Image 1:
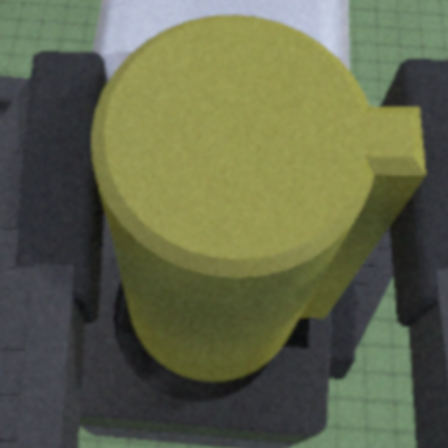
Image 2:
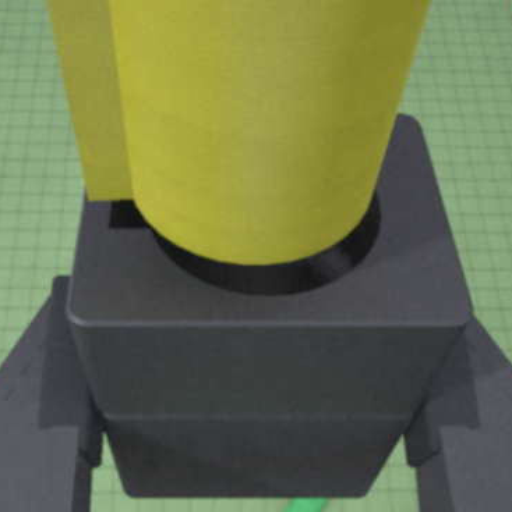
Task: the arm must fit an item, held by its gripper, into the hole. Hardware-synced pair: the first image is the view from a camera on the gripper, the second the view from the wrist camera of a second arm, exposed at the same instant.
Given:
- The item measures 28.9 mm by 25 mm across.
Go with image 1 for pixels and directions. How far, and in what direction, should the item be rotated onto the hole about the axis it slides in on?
4 degrees clockwise
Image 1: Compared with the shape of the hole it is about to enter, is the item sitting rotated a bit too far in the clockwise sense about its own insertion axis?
No
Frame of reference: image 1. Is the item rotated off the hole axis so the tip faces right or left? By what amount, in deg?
0 degrees
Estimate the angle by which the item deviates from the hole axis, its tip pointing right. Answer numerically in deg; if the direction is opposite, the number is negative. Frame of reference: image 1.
0
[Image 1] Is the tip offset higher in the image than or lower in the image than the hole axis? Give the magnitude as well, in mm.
Higher, 1.5 mm
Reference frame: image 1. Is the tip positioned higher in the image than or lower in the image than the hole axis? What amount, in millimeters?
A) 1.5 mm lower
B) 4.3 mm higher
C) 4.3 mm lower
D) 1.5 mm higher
D
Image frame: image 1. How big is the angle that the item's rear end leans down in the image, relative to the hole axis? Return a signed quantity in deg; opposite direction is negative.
-1
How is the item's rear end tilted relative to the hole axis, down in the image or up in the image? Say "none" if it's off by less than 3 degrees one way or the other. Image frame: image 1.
none
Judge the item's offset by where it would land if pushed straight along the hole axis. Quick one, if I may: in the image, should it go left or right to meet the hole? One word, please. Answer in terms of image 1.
left
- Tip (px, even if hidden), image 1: (212, 296)
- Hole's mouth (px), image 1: (198, 313)
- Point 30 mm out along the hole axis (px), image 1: (204, 265)
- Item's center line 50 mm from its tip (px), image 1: (229, 178)
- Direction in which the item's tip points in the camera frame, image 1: [-0.03, 0.40, 0.92]
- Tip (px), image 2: (250, 178)
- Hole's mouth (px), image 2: (263, 203)
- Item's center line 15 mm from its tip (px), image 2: (261, 46)
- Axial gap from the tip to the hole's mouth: 5.2 mm
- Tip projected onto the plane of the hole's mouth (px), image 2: (247, 214)
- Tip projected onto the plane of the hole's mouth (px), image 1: (211, 303)
